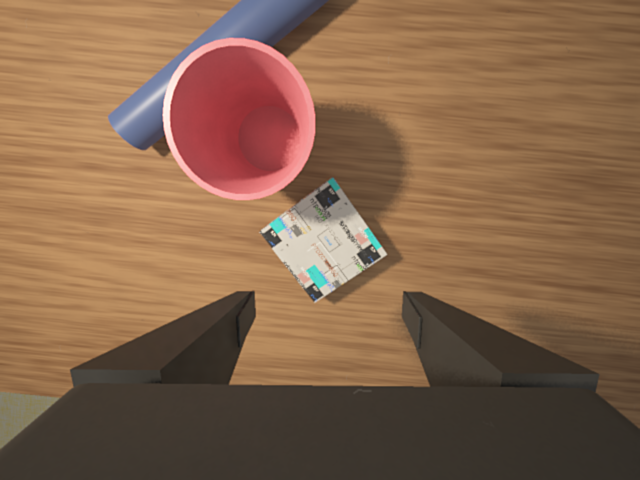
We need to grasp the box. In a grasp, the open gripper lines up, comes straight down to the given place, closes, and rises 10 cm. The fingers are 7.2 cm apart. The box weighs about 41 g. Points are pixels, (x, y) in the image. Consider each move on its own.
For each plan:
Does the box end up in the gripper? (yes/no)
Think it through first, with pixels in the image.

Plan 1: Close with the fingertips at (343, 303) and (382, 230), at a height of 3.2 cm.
Way in: clear.
Between the pads: nothing. They close 0.5 cm short of it.
Answer: no

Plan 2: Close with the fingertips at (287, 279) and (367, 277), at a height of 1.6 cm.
Way in: clear.
The fingers overlap it by 1.1 cm from their tips.
They meet a corner or a slope.
That's too steep for friction to hold.
Answer: no
